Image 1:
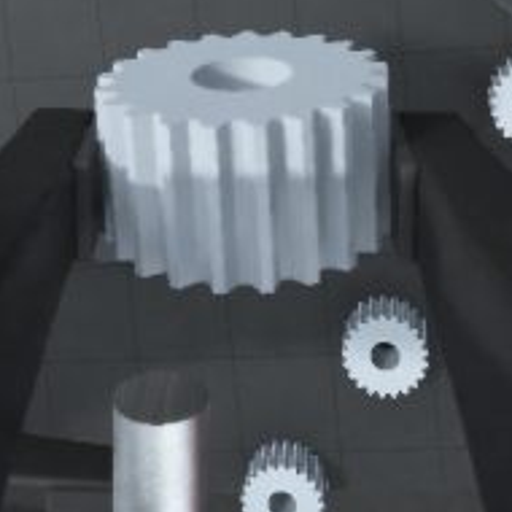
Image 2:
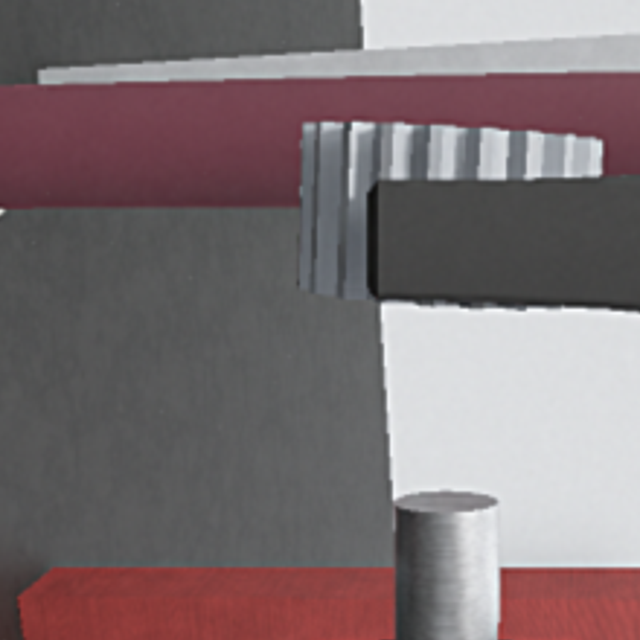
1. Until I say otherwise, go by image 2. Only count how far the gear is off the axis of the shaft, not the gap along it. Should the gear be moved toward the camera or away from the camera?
toward the camera

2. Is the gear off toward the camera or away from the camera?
away from the camera

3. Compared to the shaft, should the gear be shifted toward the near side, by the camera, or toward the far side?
Toward the near side, 9 mm.

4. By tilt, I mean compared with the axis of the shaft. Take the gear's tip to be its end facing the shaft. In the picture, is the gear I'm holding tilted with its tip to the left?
Yes

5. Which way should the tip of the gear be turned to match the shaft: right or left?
Right

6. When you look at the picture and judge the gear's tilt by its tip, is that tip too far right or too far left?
The tip is too far left.

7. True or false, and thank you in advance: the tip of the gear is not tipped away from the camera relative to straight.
False

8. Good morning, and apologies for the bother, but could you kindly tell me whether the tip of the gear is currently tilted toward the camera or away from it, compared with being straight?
Away

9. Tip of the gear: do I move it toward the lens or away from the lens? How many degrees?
Toward the lens, 3.5°
